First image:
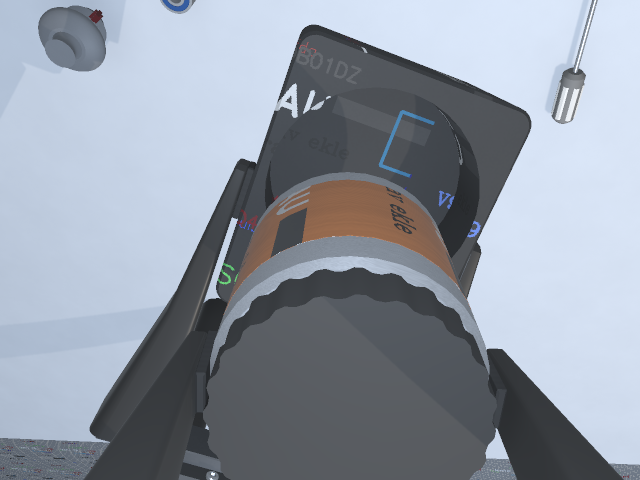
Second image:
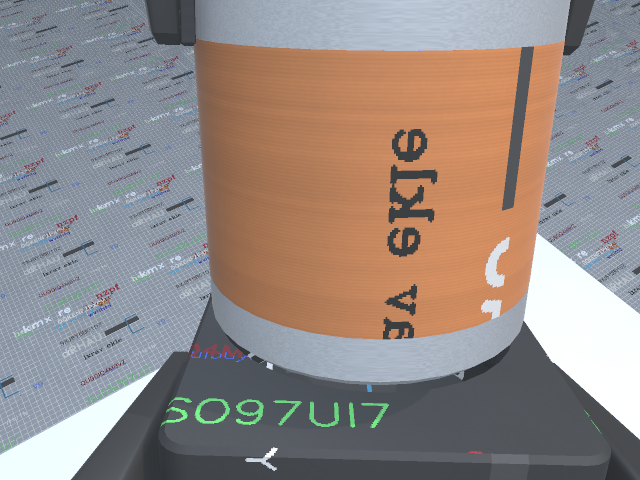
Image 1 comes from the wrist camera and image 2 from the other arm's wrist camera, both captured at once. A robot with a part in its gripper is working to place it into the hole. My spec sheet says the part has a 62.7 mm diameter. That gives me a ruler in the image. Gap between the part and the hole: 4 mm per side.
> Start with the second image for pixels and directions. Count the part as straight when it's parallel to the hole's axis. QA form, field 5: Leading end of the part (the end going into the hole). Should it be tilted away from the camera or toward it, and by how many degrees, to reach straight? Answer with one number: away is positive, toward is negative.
-2.6°
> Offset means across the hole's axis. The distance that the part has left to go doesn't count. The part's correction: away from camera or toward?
Away from the camera.
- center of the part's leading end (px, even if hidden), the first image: (346, 264)
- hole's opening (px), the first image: (372, 197)
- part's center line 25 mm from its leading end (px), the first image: (346, 301)
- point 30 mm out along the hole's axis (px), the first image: (382, 228)
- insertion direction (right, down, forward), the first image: [-0.02, -0.35, 0.93]
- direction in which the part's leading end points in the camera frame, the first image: [0.03, -0.38, 0.92]
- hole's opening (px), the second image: (364, 310)
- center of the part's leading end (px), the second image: (365, 301)
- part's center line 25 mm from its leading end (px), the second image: (369, 186)
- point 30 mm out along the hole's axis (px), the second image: (372, 193)
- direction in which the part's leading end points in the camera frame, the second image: [0.00, 0.93, 0.38]
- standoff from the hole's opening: 12.4 mm
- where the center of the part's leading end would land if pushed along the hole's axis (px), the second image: (361, 353)
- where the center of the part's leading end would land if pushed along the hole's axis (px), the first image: (344, 250)
